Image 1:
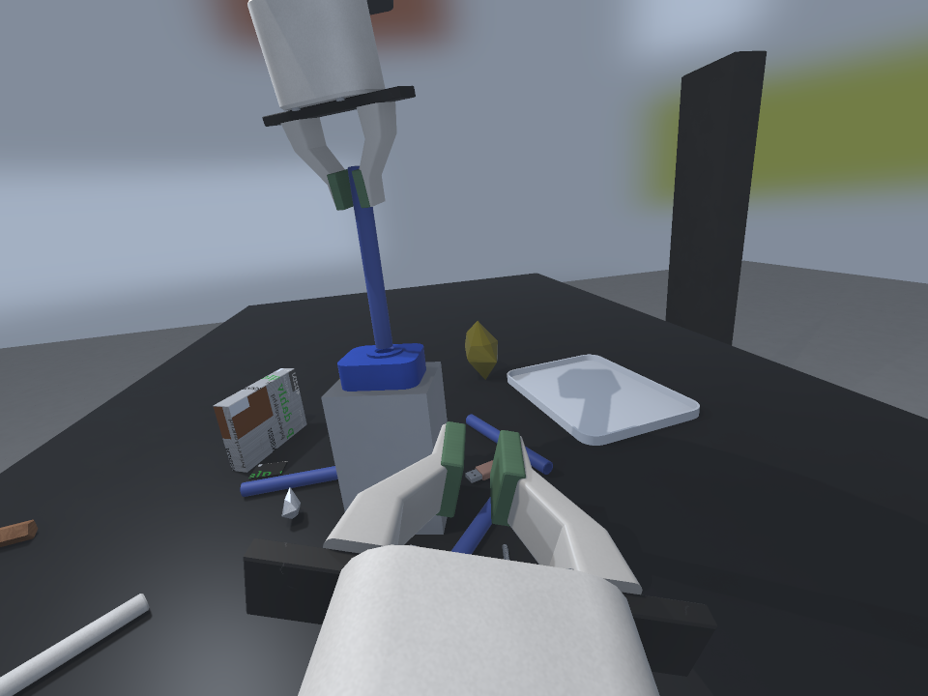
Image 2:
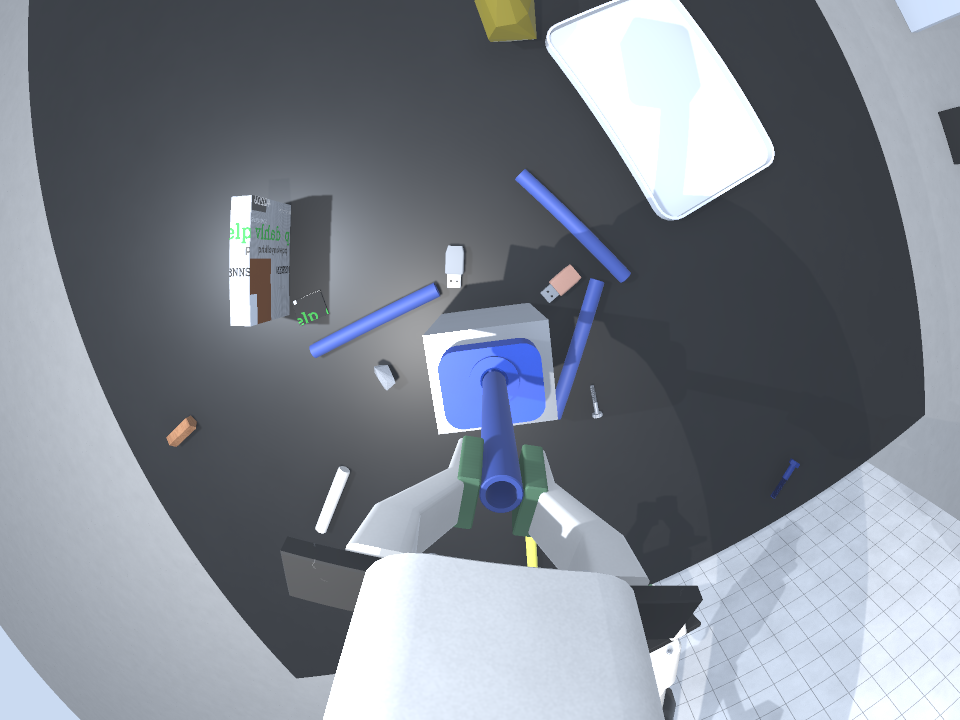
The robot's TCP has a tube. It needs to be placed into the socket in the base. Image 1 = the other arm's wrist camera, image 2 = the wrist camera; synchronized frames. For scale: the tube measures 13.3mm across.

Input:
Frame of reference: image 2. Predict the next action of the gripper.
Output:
It's lined up and straight, so slide it straight in.
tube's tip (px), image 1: x=384, y=346
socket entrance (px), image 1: x=385, y=349
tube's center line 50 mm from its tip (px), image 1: x=374, y=282
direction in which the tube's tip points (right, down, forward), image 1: [0.09, 0.95, 0.31]
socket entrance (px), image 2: x=494, y=381
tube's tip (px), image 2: x=494, y=382
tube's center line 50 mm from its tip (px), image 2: x=496, y=410
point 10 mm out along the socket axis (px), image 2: x=494, y=385
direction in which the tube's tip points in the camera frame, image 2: [0.01, -0.21, 0.98]
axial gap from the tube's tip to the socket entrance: 2.9 mm
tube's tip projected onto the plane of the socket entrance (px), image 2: x=494, y=381
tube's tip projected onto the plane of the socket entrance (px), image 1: x=384, y=349
